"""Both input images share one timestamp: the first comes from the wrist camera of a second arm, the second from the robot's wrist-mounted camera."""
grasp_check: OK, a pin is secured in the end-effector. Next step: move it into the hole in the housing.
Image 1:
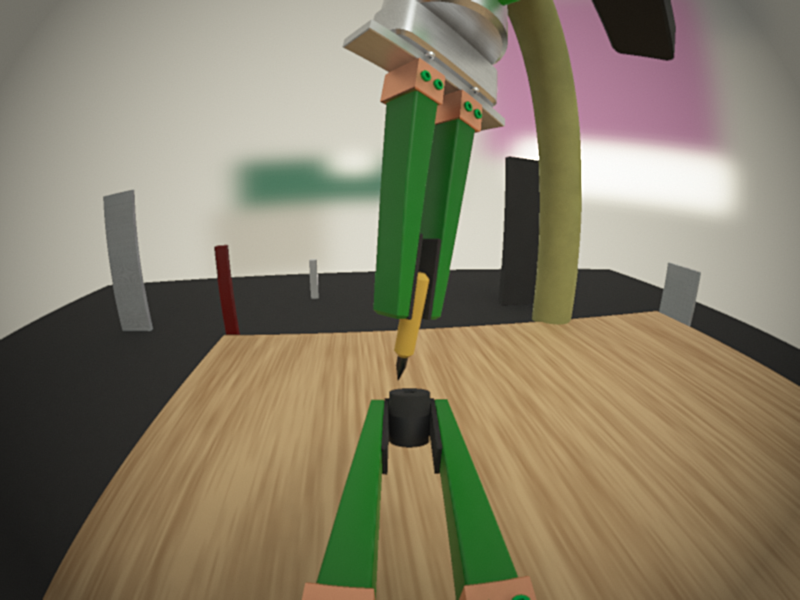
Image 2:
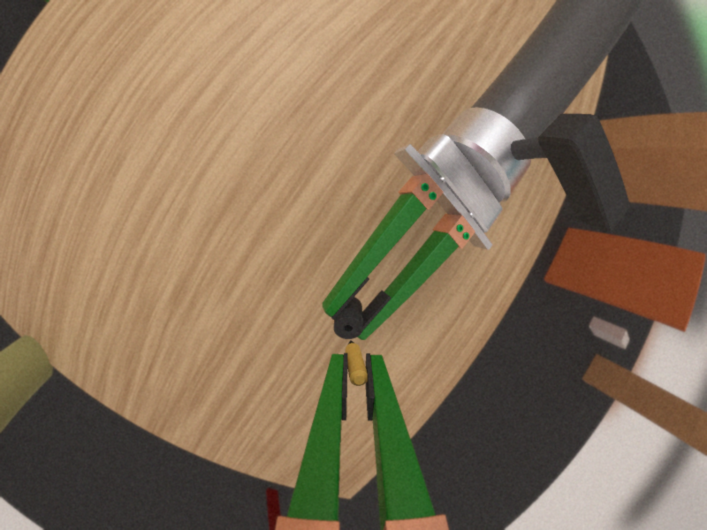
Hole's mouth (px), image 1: (409, 391)
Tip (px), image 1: (398, 380)
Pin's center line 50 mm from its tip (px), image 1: (419, 274)
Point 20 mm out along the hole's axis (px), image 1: (409, 348)
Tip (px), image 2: (350, 340)
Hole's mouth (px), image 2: (348, 328)
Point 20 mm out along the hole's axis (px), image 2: (347, 350)
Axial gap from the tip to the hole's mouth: 5 mm
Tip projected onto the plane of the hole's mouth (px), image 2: (350, 335)
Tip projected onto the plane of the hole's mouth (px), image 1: (398, 390)
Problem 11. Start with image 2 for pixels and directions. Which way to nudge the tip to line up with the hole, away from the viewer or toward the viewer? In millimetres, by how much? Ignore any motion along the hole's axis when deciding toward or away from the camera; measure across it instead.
Toward, 6 mm
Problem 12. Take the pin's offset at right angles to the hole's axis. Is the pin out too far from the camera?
Yes
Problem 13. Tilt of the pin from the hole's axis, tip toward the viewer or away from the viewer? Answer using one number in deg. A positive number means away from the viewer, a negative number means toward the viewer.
20
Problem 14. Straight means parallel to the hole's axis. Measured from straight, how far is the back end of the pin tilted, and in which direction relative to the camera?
20°, toward the camera
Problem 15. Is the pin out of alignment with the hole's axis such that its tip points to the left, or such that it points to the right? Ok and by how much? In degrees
Left, 5 deg
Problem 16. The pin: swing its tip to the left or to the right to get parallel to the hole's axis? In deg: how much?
Right, 5 deg
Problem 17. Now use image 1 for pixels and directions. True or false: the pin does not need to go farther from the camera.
True
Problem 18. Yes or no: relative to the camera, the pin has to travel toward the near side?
Yes
